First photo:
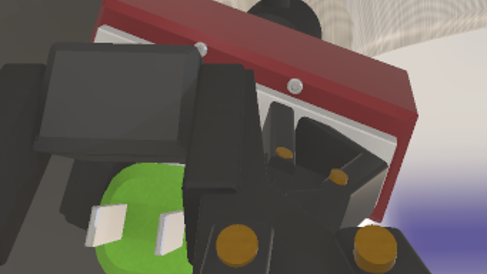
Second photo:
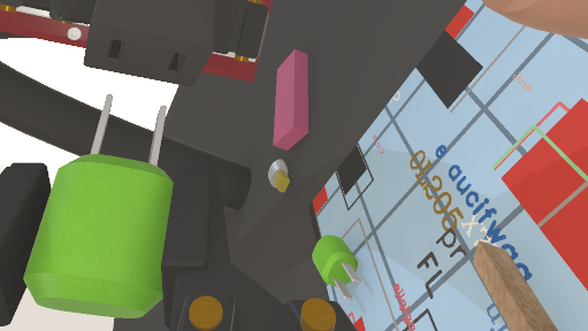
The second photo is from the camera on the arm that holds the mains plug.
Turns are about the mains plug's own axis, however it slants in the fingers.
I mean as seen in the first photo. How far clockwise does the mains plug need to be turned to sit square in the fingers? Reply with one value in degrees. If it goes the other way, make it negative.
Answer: +15
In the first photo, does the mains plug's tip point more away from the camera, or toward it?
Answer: toward
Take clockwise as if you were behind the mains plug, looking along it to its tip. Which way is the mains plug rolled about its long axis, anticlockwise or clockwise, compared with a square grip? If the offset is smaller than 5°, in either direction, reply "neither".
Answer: clockwise
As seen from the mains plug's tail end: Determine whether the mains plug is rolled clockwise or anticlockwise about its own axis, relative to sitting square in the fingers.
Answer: clockwise
